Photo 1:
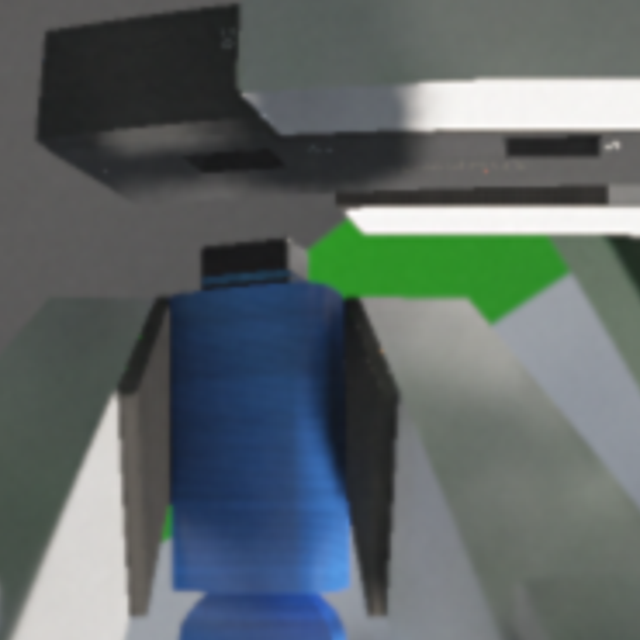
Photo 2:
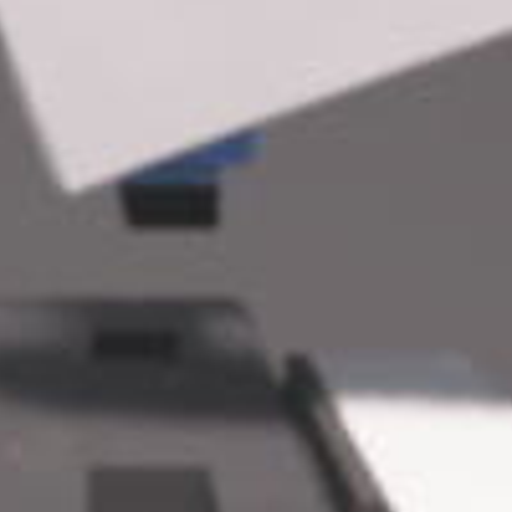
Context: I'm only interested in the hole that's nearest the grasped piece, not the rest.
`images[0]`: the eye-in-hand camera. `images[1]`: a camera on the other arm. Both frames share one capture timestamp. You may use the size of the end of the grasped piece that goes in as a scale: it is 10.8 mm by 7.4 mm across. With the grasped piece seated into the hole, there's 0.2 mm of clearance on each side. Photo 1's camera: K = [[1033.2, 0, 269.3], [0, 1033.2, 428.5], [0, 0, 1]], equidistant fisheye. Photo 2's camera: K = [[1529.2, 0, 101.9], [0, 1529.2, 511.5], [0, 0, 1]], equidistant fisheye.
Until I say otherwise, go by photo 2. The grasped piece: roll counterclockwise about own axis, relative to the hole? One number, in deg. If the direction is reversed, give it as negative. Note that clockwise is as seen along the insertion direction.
2

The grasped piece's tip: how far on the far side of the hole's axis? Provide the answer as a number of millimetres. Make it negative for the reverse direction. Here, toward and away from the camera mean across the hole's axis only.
-3.6

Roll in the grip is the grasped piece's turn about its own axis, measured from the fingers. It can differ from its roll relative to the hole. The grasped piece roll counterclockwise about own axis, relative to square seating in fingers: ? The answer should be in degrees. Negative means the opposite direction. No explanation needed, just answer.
20
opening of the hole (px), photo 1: (234, 161)
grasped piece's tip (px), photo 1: (255, 248)
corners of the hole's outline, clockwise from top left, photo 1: (180, 155), (269, 148), (287, 167), (203, 173)
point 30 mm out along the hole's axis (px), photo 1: (227, 403)
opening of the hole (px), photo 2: (137, 346)
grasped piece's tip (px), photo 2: (166, 216)
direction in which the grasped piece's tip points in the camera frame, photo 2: [-0.01, 0.92, 0.38]
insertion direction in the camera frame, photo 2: [0.00, 0.94, 0.34]
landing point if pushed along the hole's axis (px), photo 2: (164, 356)
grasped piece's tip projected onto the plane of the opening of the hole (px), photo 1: (257, 154)

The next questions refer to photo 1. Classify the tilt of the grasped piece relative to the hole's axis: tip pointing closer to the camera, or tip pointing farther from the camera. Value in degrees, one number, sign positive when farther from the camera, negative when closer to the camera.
1
